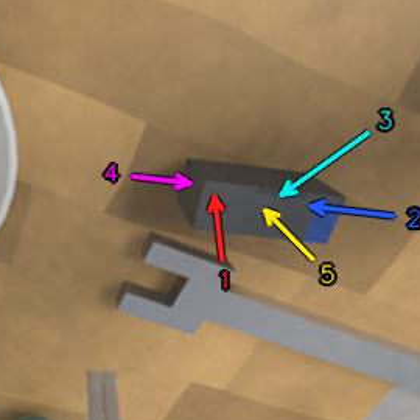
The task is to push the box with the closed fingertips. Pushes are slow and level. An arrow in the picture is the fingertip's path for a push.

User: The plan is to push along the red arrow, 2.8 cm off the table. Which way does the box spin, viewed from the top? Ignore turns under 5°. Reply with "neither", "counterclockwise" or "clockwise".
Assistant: clockwise
